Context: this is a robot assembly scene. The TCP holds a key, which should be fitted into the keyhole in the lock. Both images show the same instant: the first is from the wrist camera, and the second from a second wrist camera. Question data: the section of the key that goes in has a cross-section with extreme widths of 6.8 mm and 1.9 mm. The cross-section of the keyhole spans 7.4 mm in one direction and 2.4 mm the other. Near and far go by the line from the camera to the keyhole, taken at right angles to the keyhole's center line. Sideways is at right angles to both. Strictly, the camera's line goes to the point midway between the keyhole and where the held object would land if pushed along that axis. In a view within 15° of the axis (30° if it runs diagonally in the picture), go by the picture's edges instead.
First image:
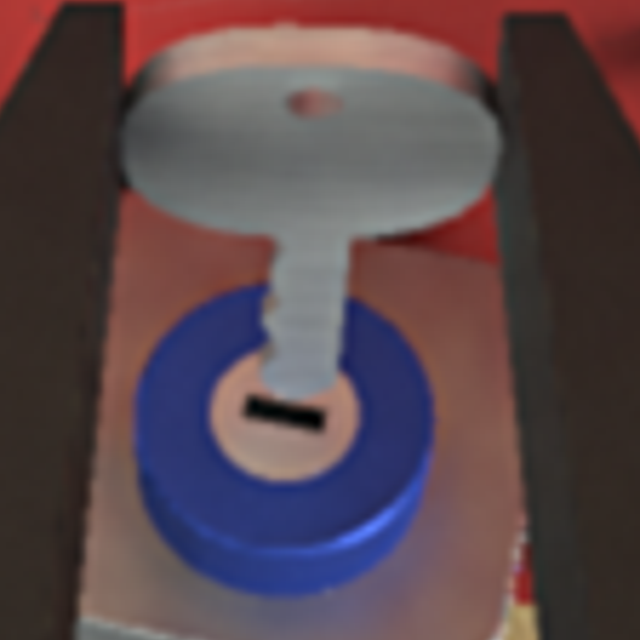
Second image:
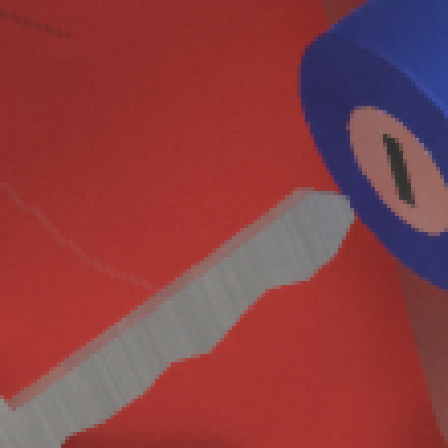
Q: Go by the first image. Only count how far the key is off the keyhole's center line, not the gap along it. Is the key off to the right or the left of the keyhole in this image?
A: The right
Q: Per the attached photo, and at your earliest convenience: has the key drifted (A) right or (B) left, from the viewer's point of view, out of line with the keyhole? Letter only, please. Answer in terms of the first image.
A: A
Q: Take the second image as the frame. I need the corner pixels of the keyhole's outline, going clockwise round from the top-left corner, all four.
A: (381, 132), (400, 142), (417, 208), (399, 198)
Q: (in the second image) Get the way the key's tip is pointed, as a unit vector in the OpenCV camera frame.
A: [0.81, -0.52, 0.27]
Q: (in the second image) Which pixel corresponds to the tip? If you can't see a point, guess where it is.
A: (344, 204)
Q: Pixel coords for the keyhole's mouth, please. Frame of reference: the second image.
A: (399, 170)
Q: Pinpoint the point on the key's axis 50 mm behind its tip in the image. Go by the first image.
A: (311, 118)
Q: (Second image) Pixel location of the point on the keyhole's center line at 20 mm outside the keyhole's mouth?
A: (221, 303)
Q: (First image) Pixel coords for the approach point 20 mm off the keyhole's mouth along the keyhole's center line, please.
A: (290, 322)
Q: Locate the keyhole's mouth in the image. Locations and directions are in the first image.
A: (284, 413)
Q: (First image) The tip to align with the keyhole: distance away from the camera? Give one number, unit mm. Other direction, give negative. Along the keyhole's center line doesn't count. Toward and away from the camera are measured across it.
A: 0
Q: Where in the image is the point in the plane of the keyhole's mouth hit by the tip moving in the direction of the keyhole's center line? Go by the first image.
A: (292, 415)
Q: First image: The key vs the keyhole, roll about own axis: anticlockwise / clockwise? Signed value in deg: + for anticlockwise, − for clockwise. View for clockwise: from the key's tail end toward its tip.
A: 11
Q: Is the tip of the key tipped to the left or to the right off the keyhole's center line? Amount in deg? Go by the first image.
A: 0 deg
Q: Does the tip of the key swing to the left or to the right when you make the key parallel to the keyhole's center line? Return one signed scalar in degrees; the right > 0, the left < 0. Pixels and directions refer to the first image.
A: 0
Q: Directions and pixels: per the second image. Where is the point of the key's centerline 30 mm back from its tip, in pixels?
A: (65, 412)
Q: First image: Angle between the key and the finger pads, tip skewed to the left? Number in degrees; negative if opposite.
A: 0
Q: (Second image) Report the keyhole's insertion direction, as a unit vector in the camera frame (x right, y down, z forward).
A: [0.82, -0.51, 0.26]
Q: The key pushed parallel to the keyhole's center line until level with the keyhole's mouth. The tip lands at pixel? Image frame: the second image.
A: (398, 164)
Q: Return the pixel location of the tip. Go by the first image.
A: (294, 388)
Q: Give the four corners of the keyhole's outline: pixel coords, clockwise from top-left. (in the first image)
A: (246, 393), (328, 409), (322, 434), (240, 417)
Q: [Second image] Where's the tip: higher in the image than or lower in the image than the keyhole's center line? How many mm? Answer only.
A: Higher, 1 mm
